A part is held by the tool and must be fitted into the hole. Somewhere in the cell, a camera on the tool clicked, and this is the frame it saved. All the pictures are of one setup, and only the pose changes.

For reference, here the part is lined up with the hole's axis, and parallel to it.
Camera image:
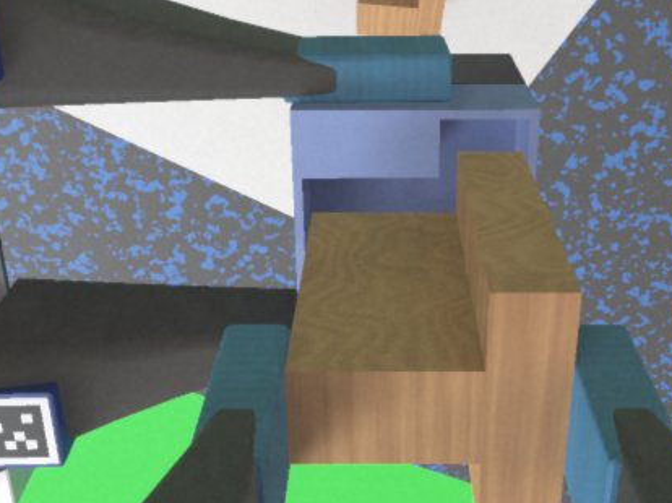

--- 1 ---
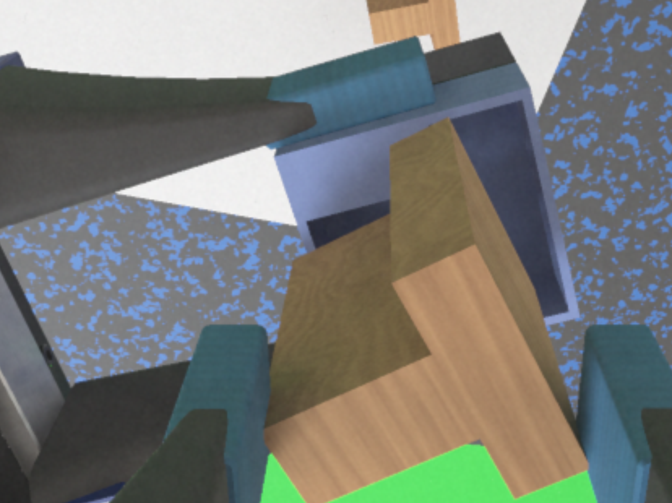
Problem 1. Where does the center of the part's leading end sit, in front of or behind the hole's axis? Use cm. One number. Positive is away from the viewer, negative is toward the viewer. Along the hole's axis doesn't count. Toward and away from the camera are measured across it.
0.1
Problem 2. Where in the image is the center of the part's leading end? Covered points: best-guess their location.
(400, 250)
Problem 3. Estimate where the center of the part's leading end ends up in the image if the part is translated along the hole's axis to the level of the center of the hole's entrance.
(400, 249)
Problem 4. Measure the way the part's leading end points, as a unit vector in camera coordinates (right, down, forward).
[0.00, -0.44, 0.90]
